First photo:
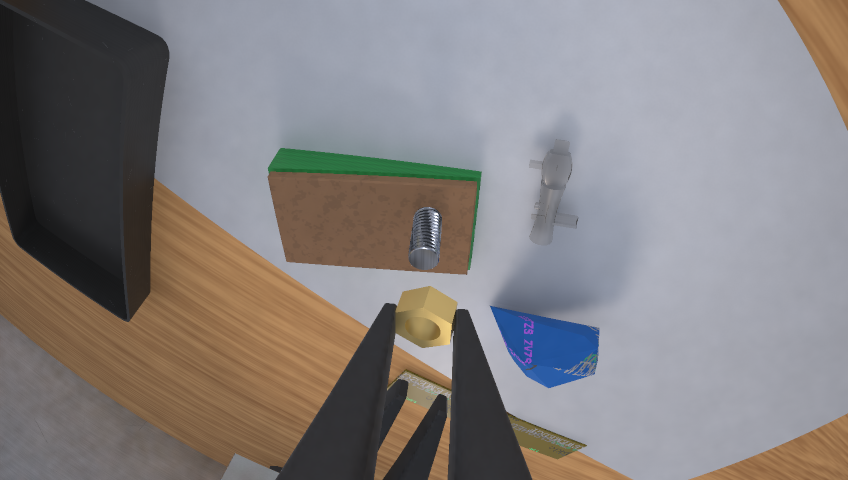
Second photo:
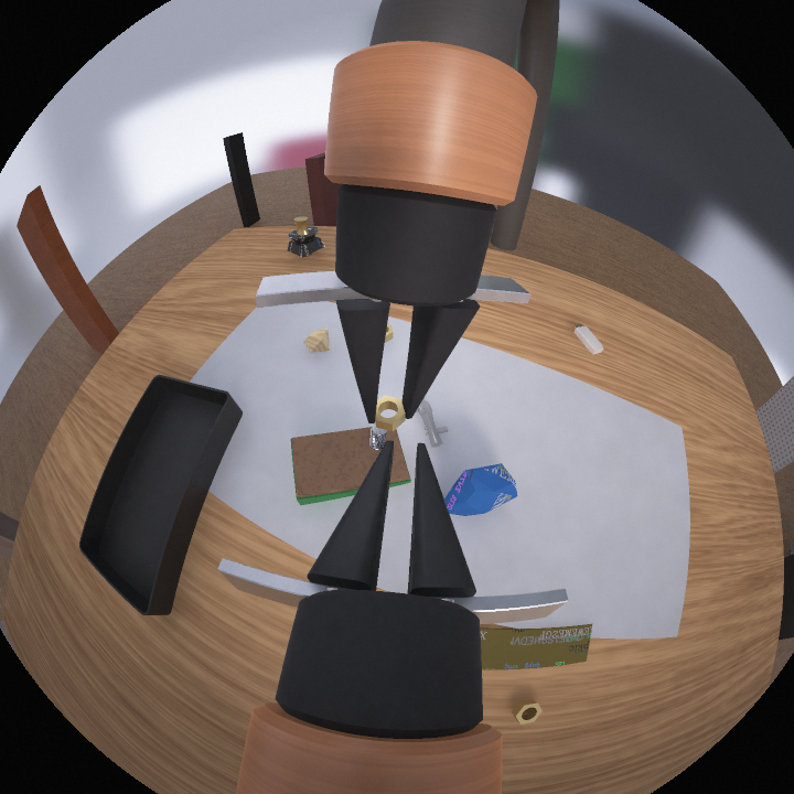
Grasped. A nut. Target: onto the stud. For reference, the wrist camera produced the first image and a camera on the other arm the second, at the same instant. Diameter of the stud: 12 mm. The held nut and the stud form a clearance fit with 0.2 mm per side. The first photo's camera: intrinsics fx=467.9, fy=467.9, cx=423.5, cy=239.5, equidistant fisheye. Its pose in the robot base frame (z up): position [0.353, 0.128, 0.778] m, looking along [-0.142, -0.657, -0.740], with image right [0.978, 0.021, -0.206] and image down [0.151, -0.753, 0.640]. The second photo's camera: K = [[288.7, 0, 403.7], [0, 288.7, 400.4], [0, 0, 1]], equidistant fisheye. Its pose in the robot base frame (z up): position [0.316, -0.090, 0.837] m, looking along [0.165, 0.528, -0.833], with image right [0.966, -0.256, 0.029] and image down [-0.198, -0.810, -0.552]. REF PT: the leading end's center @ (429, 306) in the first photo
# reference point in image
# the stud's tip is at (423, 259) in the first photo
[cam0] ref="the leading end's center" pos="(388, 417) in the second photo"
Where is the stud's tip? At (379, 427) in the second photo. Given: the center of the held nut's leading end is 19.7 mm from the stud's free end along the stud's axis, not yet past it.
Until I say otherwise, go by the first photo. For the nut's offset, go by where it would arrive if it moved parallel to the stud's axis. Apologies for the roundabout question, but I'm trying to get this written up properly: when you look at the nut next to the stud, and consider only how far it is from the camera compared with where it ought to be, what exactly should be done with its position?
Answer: Move it closer to the camera
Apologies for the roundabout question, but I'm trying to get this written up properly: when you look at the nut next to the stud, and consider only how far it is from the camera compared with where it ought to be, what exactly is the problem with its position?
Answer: It's too far from the camera
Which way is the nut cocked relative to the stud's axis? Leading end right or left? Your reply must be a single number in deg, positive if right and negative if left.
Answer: 10
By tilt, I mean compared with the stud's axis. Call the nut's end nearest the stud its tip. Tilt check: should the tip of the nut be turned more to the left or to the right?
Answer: left
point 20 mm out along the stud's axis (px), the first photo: (419, 299)
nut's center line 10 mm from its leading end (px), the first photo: (422, 328)
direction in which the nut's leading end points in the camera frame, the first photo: [0.24, -0.64, 0.73]
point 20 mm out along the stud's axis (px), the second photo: (382, 413)
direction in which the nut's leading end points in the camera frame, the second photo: [0.00, 0.54, 0.84]
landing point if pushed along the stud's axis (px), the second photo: (385, 431)
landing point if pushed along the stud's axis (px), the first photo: (433, 267)
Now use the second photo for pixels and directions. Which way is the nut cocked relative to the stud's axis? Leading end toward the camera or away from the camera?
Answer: away
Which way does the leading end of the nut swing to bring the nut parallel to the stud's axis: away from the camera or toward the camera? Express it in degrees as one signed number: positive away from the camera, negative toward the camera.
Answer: -4
